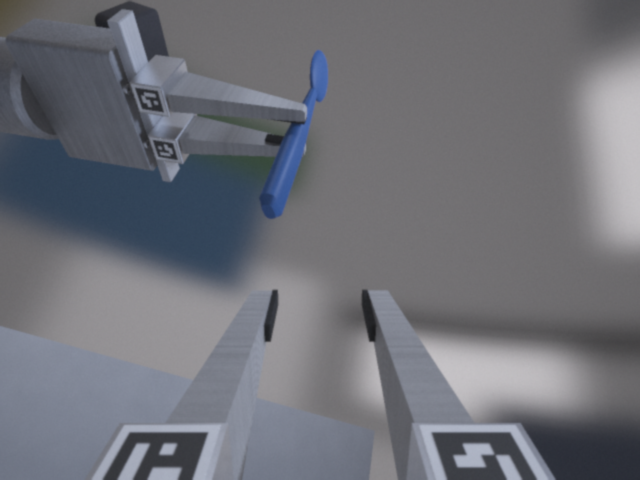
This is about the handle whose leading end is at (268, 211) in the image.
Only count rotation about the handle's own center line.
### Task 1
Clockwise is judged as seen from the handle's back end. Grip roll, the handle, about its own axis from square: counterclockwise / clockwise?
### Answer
clockwise

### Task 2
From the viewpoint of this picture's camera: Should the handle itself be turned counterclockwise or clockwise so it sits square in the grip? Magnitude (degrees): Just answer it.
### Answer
clockwise, 17 degrees
